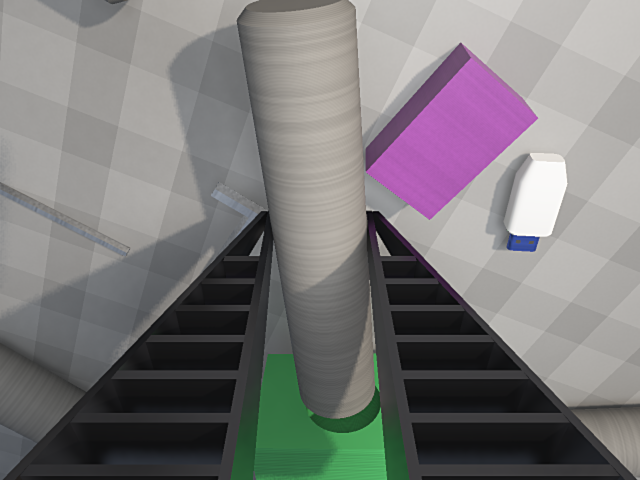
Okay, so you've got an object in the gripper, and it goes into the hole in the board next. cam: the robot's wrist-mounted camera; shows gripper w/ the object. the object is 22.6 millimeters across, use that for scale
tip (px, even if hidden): x=337, y=391
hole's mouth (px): x=343, y=400
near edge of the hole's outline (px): x=345, y=433
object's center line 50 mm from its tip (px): x=322, y=256
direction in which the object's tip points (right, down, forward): [0.09, 0.83, 0.55]
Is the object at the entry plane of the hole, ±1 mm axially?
no
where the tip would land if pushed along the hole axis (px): x=338, y=398
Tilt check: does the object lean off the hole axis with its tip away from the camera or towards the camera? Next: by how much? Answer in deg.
away, 0.4°
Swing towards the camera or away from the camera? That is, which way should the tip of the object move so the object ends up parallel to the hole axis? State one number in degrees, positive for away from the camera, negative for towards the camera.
-0.4
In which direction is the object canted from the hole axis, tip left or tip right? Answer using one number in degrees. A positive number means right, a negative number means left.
+1.2
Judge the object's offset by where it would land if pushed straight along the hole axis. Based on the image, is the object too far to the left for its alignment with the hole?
Yes
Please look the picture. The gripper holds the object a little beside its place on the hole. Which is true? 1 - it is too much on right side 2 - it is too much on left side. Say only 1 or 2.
2
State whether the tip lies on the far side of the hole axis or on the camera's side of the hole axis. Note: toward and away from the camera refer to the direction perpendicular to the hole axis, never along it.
far side
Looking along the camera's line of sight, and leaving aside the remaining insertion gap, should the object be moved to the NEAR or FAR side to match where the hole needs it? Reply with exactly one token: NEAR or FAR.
NEAR
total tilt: 1.3°
